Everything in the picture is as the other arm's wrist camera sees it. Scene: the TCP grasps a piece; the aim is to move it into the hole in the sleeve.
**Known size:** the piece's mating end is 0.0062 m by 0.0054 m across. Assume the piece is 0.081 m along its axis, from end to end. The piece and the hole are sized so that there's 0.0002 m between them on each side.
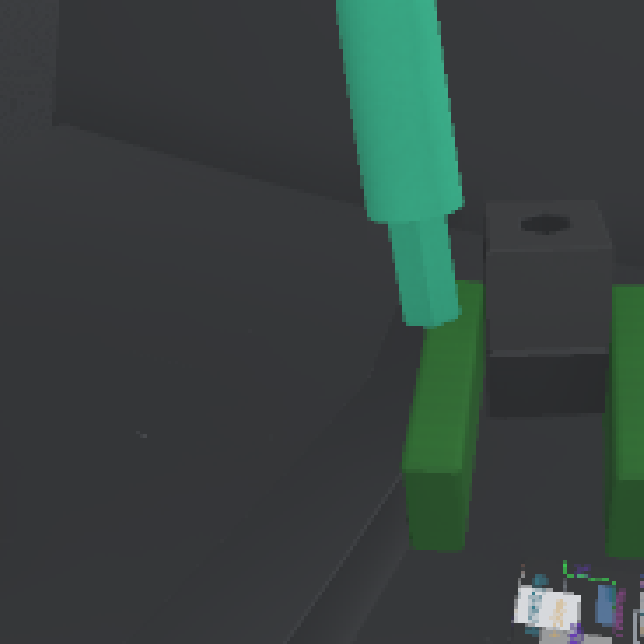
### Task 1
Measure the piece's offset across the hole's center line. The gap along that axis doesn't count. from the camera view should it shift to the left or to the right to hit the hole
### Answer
to the right

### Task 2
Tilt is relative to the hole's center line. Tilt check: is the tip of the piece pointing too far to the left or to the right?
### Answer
right

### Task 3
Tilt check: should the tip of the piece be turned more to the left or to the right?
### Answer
left

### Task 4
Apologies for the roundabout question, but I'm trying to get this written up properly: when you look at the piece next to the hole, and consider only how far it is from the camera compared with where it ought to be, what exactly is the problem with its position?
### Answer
It's too close to the camera

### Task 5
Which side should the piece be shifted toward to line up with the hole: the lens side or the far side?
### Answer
the far side

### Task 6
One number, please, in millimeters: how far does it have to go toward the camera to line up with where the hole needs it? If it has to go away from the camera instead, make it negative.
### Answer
-25.5 mm

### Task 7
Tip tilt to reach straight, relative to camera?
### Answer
4.8° away from the camera.
